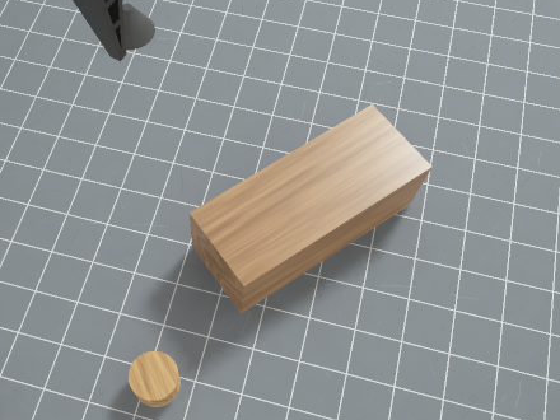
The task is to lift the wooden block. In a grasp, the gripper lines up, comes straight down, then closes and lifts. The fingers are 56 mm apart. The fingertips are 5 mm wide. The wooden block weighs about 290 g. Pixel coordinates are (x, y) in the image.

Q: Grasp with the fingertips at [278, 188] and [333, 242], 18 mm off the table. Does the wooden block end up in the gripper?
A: No
